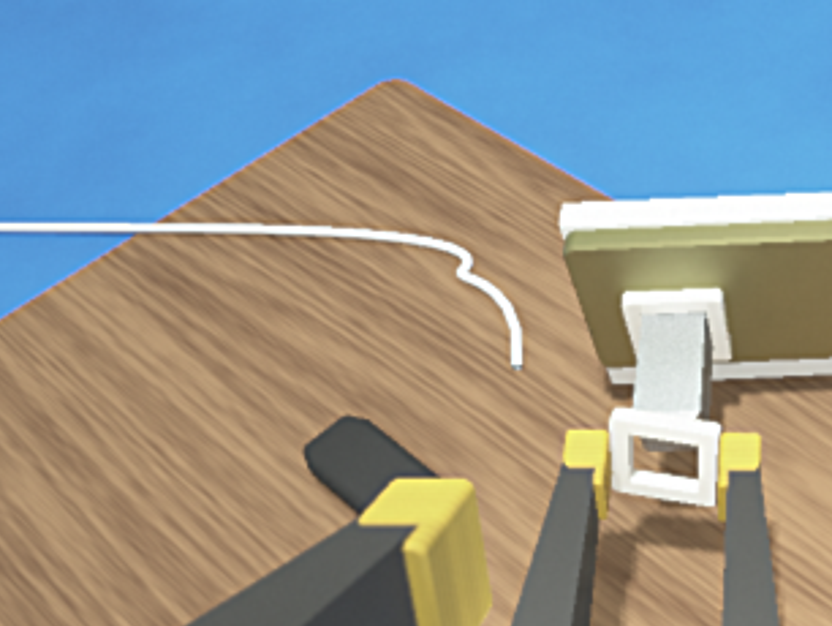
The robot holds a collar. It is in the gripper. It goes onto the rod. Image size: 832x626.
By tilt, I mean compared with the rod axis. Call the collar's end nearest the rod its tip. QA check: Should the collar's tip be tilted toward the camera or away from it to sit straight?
The tip should be tilted 10° toward the camera.
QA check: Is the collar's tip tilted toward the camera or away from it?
The tip is tilted 10° away from the camera.
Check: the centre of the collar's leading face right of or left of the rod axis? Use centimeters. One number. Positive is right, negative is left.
0.0
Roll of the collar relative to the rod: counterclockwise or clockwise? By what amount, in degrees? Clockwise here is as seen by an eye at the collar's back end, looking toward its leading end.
Clockwise, 7 deg
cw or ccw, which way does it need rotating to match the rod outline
ccw
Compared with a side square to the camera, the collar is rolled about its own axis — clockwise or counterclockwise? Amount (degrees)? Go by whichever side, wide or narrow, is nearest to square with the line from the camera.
Counterclockwise, 12 deg
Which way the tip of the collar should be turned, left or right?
It should be turned to the left.
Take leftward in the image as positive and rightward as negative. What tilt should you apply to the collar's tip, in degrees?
11°
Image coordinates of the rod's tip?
(670, 437)
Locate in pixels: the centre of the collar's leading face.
(667, 451)
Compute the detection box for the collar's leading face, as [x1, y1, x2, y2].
[614, 406, 721, 494]
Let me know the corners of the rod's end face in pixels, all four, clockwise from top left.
(641, 424), (692, 422), (699, 449), (649, 452)
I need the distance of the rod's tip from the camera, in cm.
26.6 cm
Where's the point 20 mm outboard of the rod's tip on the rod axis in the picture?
(665, 508)
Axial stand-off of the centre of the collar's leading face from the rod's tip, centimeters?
0.5 cm
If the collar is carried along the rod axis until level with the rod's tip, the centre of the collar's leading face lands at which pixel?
(669, 433)
